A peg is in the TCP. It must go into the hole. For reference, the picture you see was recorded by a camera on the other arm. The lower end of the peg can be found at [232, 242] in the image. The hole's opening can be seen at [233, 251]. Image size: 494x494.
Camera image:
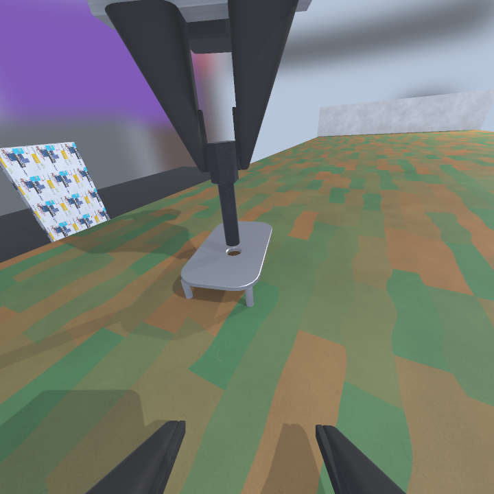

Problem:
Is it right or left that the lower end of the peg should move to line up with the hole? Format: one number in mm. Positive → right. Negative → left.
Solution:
0

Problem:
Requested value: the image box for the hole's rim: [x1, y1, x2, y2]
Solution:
[226, 247, 240, 255]

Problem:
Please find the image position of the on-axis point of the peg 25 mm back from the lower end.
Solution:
[229, 212]

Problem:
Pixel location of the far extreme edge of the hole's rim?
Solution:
[233, 247]

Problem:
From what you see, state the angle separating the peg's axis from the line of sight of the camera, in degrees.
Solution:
61

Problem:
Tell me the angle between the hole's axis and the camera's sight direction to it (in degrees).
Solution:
58

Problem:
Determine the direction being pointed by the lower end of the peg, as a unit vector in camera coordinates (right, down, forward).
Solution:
[0.07, 0.84, 0.53]

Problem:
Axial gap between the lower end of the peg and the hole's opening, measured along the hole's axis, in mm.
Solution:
8 mm

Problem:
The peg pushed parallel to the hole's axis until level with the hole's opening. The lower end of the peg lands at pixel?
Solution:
[233, 251]

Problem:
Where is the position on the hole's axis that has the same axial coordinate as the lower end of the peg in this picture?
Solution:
[232, 242]

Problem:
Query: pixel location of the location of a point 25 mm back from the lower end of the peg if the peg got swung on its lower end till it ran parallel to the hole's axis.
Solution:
[229, 212]
